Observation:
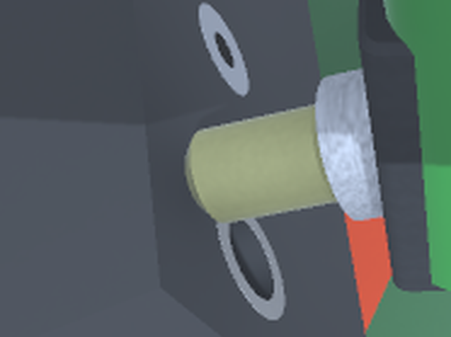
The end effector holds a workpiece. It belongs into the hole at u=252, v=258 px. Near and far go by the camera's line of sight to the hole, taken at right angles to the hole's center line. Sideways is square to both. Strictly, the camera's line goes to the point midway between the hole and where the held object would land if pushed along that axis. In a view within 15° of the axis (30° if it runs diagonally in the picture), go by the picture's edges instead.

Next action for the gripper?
Swing the workpiece's back end 9 degrees up in the image and 5 degrees away from the camera, pivoting on its tip. Move the workpiece 8.3 mm down in the image and 8.0 mm away from the camera. Then guide it straight in.
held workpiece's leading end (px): (202, 179)
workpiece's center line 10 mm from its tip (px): (303, 158)
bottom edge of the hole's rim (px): (270, 299)
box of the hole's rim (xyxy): [228, 217, 273, 300]
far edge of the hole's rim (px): (265, 252)
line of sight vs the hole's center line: 69 degrees
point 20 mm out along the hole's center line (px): (434, 187)
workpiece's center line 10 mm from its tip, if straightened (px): (299, 138)
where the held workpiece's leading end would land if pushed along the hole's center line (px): (185, 186)
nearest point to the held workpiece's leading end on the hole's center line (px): (267, 252)
